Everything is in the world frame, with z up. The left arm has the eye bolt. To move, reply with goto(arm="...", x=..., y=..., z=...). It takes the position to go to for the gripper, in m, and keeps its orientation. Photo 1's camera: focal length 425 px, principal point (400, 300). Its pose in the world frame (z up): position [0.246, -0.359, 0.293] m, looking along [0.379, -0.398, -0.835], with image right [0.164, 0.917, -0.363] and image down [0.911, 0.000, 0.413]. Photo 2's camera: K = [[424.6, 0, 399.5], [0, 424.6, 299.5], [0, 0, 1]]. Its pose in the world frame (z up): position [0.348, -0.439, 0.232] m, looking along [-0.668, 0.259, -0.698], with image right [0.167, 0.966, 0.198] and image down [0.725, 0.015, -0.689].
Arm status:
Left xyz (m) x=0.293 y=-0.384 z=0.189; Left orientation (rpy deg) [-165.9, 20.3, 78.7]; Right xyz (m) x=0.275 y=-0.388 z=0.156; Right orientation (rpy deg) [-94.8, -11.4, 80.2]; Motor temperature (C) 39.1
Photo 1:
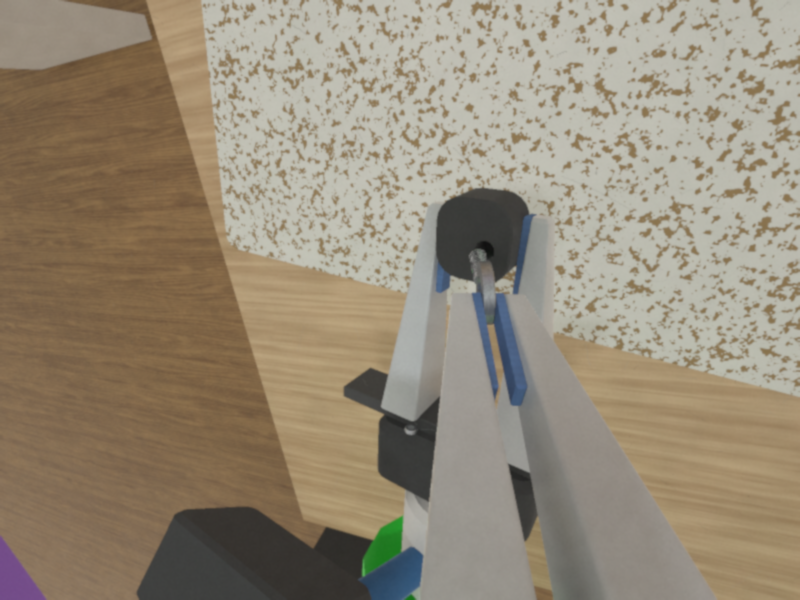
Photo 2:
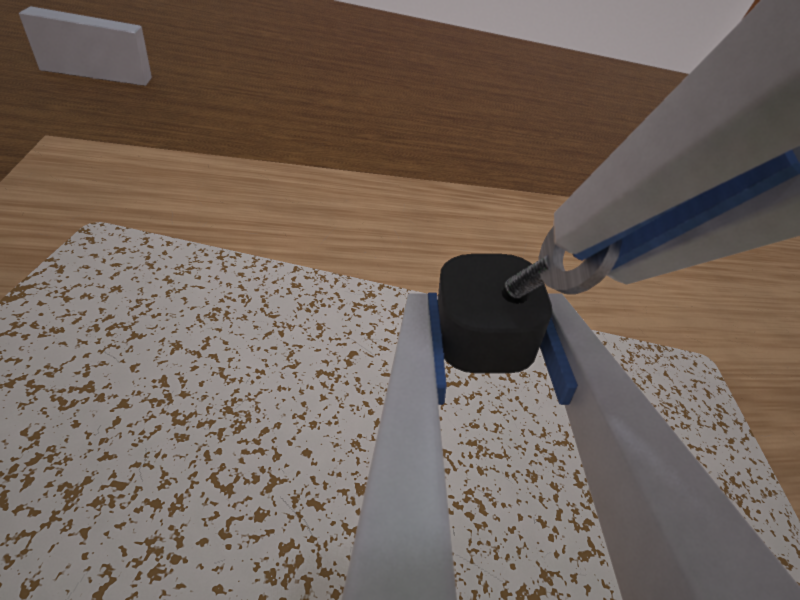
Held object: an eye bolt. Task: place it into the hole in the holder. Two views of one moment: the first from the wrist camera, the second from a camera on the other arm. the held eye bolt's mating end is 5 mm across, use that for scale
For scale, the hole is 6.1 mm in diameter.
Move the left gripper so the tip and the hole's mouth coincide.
goto(arm="left", x=0.292, y=-0.382, z=0.187)
